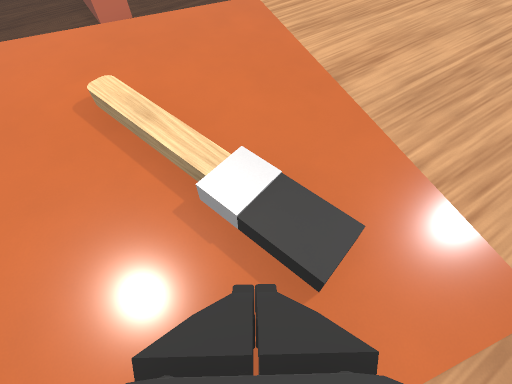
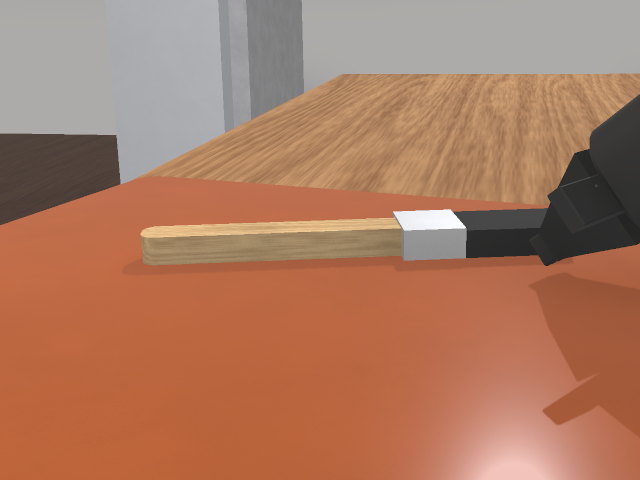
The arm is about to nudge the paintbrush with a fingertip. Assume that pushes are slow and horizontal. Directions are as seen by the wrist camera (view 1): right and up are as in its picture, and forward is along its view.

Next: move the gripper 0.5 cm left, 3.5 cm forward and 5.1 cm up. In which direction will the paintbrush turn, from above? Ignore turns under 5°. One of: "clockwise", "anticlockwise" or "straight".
anticlockwise
